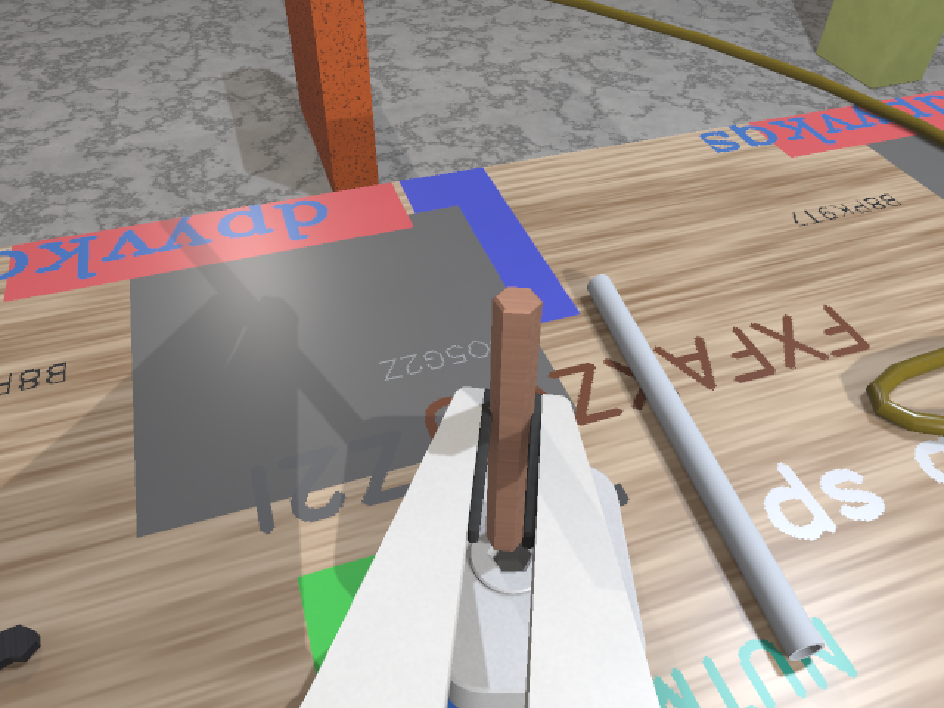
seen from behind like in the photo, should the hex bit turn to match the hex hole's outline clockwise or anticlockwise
anticlockwise

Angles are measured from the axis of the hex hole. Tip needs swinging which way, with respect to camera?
Away from the camera.

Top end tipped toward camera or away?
away

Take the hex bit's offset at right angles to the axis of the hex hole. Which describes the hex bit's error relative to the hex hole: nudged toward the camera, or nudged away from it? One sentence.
It's nudged away from the camera.

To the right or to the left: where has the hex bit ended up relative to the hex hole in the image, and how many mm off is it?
To the left, 2 mm

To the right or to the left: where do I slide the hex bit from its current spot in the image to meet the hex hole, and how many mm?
To the right, 2 mm

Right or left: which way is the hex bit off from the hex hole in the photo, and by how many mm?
Left, 2 mm
